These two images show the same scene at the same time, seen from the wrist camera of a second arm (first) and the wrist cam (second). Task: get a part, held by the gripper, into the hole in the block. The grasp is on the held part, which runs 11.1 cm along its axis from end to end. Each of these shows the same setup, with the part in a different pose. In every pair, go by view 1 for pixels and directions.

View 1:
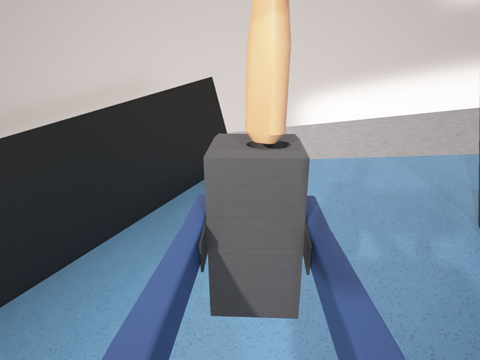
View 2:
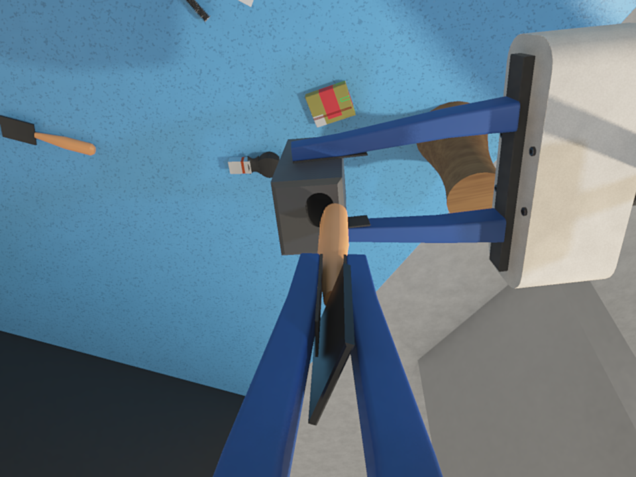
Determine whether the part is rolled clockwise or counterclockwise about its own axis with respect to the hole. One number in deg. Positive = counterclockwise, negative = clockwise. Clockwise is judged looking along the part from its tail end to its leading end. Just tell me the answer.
-23
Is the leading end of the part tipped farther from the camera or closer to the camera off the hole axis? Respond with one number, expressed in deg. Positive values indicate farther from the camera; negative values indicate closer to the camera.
0
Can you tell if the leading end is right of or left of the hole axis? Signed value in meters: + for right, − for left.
-0.0016
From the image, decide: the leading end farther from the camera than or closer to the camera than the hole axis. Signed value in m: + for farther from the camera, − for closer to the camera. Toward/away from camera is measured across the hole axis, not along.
-0.0067
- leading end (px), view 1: (264, 141)
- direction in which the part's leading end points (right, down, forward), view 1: [-0.02, 0.93, 0.36]

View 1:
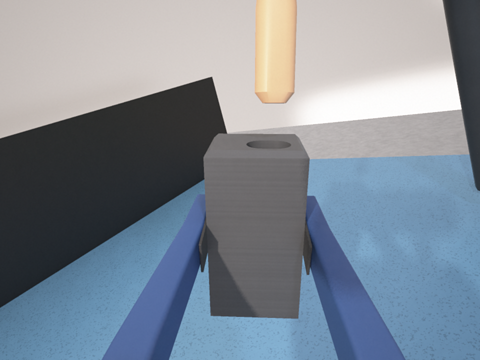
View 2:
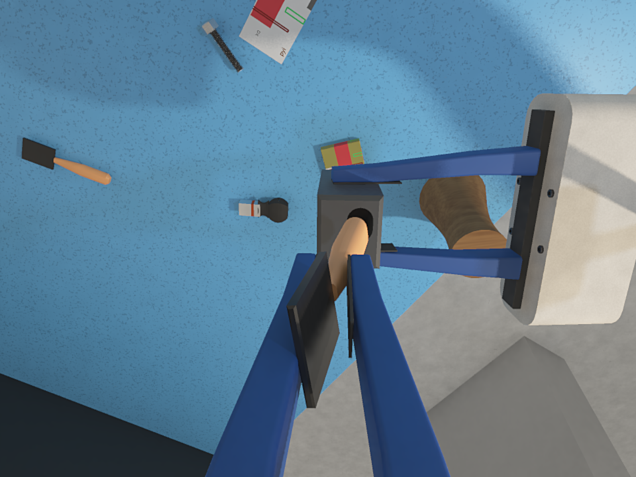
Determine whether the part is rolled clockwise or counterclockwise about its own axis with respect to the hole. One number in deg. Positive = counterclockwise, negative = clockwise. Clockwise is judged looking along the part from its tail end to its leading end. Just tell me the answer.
10
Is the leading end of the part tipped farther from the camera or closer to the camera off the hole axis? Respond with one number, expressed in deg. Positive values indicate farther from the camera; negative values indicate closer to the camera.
-10
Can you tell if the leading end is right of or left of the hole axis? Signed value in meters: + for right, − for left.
0.0018
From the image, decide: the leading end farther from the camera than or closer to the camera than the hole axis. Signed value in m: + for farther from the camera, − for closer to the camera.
0.0025
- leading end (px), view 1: (274, 103)
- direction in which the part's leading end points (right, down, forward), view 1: [0.00, 0.98, 0.18]

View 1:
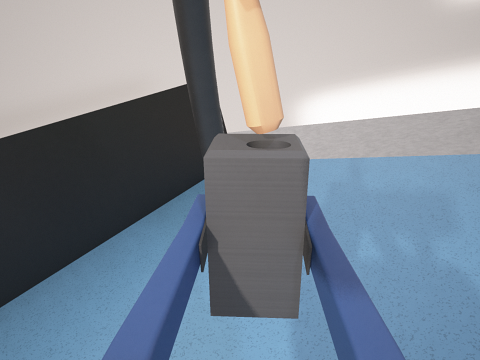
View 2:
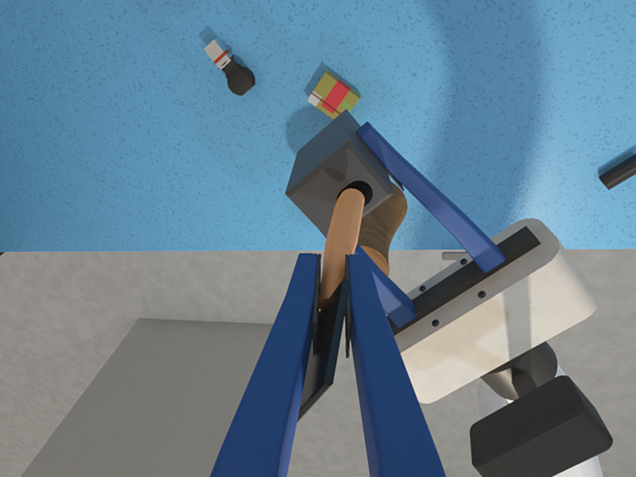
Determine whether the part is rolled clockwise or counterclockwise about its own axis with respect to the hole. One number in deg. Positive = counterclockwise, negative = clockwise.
22
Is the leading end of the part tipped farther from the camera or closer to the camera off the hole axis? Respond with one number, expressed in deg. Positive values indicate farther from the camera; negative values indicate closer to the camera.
3
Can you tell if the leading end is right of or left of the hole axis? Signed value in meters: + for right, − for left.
-0.0008
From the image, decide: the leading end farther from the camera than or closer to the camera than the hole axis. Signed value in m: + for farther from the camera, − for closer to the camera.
0.0024
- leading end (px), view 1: (267, 130)
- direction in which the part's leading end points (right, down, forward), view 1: [0.22, 0.90, 0.37]

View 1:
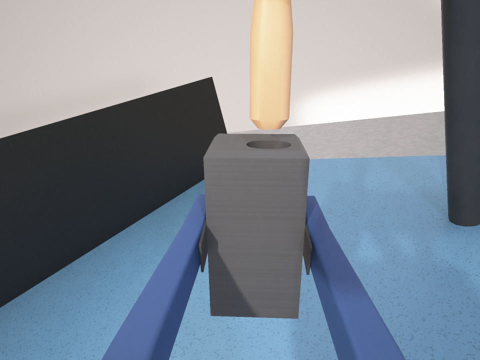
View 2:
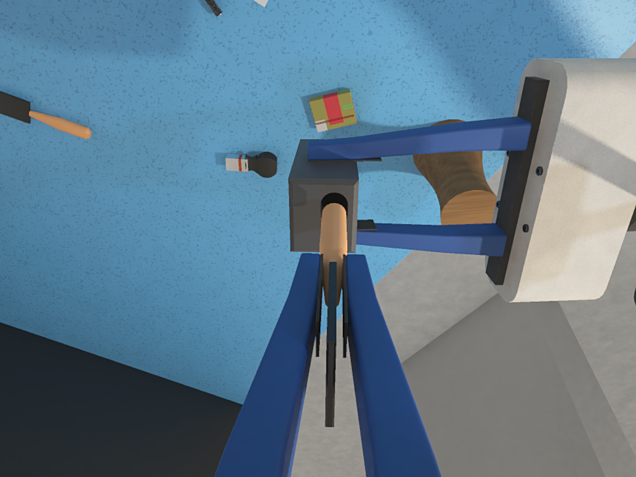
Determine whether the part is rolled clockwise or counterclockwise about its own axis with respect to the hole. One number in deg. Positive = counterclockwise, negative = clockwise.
0
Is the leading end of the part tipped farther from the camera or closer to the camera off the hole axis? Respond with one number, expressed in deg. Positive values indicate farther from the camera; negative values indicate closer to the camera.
0
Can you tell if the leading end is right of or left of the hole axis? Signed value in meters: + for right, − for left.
0.0000
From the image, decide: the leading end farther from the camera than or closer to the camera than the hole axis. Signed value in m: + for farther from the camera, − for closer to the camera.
0.0000
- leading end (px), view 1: (269, 127)
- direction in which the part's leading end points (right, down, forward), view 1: [0.00, 0.94, 0.35]
